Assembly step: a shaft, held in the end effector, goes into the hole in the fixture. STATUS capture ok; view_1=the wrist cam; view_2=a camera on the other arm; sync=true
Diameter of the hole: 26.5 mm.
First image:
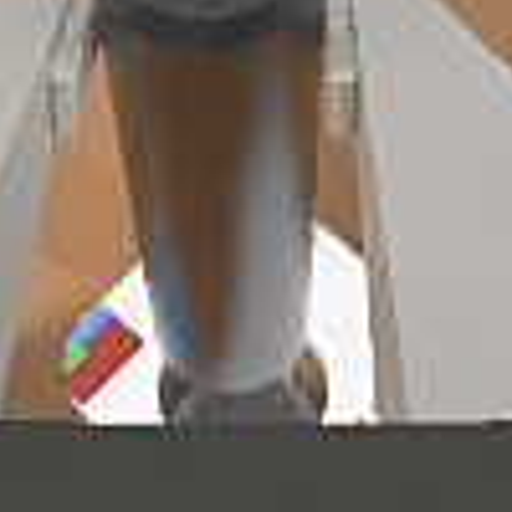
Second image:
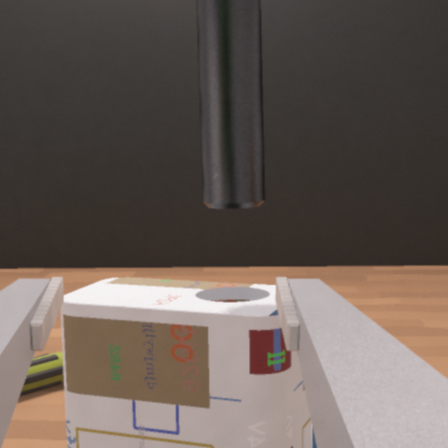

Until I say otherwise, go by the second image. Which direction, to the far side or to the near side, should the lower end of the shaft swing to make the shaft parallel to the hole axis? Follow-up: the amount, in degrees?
1.0° to the far side
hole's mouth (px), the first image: (242, 387)
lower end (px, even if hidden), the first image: (231, 321)
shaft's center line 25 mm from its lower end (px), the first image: (227, 261)
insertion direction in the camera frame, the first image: [0.00, 0.50, 0.86]
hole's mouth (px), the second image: (232, 294)
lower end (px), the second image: (233, 206)
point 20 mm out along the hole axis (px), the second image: (231, 237)
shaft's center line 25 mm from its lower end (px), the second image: (232, 133)
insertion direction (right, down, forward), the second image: [0.02, 0.99, 0.17]
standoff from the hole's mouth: 31.0 mm
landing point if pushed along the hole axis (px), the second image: (235, 294)
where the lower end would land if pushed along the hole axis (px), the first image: (236, 387)
